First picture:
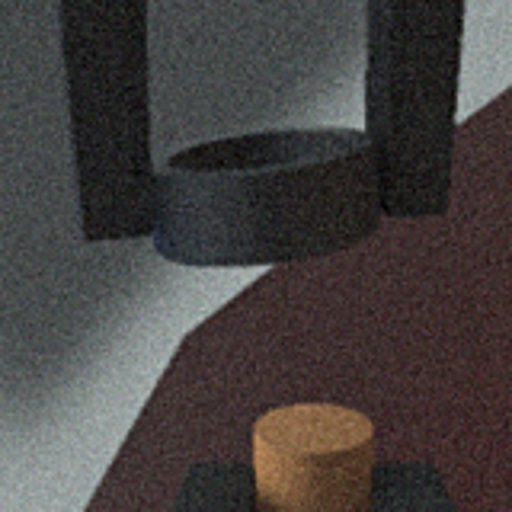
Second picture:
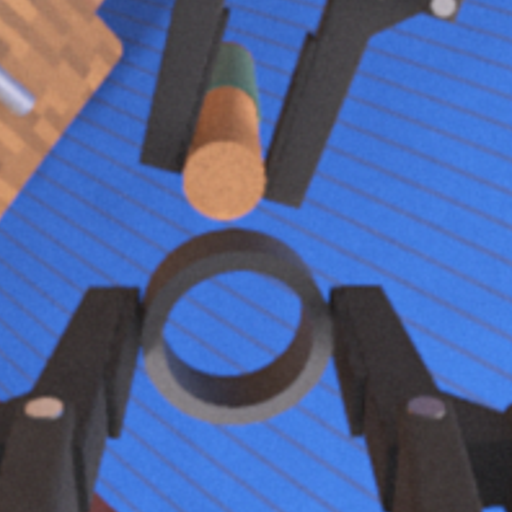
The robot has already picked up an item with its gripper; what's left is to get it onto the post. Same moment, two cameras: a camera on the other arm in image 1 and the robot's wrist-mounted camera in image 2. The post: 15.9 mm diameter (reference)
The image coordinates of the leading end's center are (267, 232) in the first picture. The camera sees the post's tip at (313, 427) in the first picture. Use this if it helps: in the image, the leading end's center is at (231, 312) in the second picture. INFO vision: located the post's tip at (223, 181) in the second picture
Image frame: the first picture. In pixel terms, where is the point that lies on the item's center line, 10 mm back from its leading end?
(259, 163)
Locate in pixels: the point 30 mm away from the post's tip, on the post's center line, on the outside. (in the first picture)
(313, 206)
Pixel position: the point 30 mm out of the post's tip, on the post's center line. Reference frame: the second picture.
(221, 231)
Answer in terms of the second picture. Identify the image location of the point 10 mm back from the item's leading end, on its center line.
(237, 337)
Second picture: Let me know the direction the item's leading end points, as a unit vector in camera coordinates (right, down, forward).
[-0.11, -0.33, 0.94]
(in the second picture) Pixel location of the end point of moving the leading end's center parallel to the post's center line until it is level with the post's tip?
(231, 266)
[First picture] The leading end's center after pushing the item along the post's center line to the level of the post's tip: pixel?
(269, 381)
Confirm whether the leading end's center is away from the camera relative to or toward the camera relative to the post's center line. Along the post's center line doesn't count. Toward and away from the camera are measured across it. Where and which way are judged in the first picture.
Away
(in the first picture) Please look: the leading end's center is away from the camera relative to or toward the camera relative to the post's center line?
Away
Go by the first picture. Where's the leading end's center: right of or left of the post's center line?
Left
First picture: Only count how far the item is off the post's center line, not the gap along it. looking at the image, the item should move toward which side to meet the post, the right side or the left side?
the right side
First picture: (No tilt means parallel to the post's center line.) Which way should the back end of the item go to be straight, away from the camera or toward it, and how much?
Away from the camera, 2 degrees.
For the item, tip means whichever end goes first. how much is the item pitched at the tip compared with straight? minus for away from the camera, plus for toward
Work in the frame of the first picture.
-2°
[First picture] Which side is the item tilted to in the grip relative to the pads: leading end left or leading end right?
Right
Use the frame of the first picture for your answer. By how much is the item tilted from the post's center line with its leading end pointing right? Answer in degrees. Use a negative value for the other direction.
6
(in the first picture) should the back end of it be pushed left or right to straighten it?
right
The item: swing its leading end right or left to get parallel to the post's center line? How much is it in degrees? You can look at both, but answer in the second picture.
Right, 6°
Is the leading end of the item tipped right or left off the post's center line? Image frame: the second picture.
Left
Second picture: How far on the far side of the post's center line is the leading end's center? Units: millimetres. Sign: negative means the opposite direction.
17.8
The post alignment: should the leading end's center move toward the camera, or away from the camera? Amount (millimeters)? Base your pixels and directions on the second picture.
Toward, 17.8 mm
